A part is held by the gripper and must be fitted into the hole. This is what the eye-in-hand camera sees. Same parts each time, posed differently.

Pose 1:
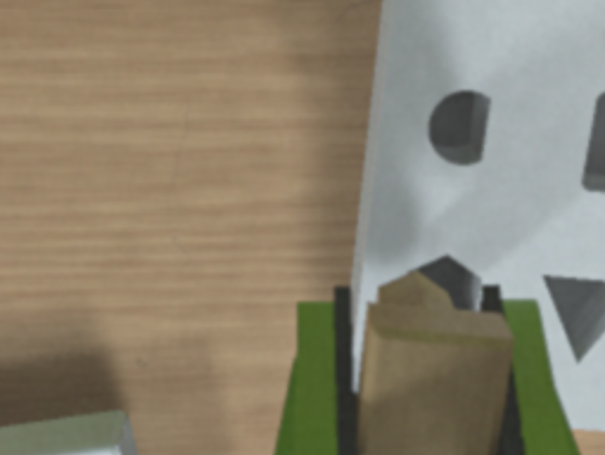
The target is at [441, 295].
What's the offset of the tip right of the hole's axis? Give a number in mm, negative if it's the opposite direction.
-4.6
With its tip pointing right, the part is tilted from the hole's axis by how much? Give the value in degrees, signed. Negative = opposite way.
1
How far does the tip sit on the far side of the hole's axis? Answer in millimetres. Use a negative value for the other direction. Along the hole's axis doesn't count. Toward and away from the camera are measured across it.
-2.1
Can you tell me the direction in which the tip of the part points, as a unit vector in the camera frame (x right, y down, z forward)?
[-0.05, -0.34, 0.94]

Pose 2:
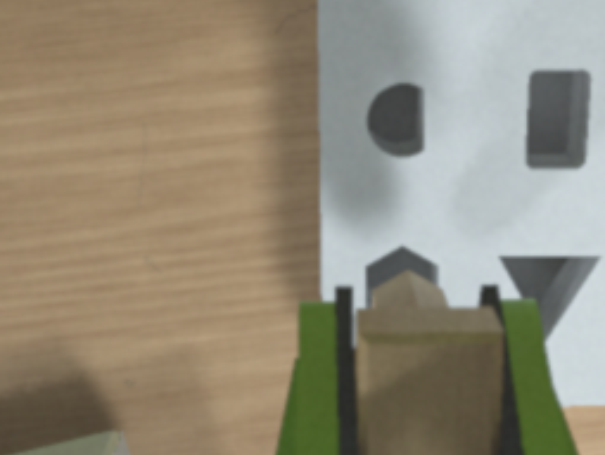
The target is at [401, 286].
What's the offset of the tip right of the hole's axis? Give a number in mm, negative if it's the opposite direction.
0.0
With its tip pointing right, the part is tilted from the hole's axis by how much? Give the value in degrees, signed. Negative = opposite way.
0
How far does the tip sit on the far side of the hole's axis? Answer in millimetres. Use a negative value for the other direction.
0.0
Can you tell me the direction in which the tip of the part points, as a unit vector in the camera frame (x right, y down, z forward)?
[-0.05, -0.34, 0.94]

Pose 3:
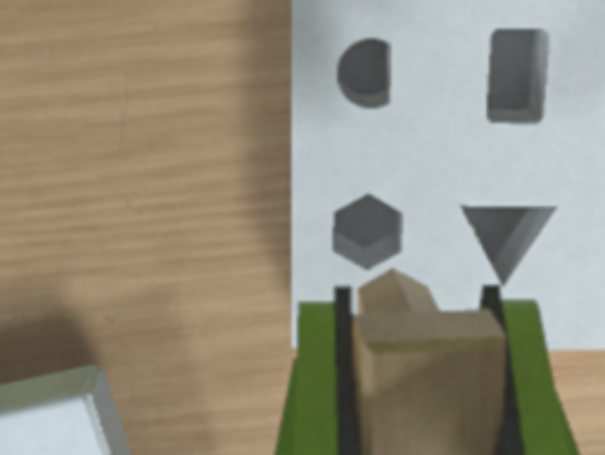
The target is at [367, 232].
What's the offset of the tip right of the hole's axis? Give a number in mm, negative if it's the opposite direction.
1.7
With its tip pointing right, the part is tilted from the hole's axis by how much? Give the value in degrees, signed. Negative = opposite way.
-4
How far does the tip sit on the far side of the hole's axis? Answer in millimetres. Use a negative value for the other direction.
4.2
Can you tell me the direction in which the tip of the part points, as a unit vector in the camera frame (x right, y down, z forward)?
[-0.13, -0.37, 0.92]

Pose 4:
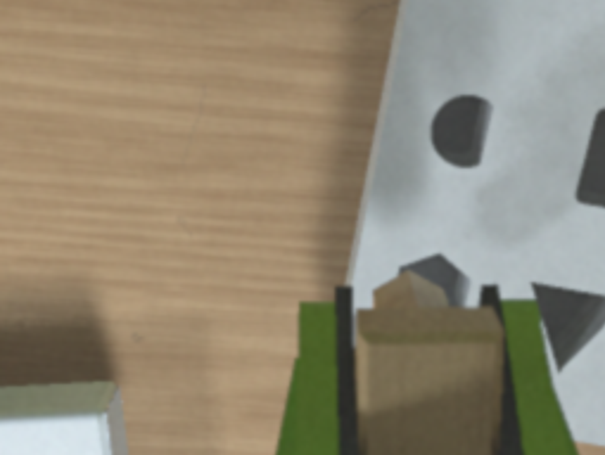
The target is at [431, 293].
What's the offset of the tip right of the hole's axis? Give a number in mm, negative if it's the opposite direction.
-3.7
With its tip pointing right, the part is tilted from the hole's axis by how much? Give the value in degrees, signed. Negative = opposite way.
-1
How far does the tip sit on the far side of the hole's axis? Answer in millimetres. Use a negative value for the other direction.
-2.1
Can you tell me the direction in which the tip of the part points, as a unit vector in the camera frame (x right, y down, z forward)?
[-0.05, -0.34, 0.94]

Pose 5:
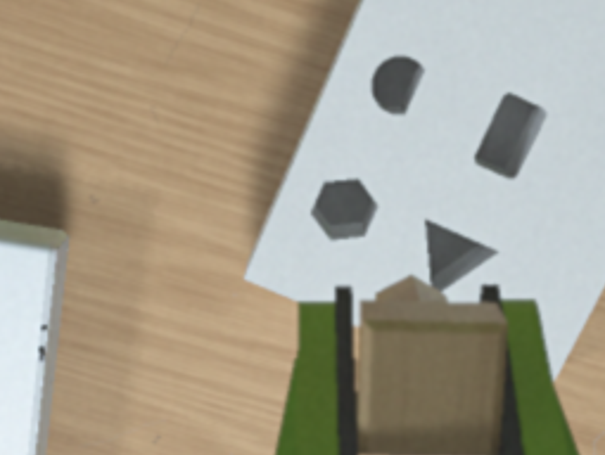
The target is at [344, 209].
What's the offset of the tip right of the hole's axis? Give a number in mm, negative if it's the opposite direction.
7.6
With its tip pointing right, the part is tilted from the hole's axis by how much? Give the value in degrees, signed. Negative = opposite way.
0
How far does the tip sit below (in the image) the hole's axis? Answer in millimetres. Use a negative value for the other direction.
3.5
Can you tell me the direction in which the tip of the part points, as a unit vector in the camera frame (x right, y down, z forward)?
[-0.05, -0.28, 0.96]
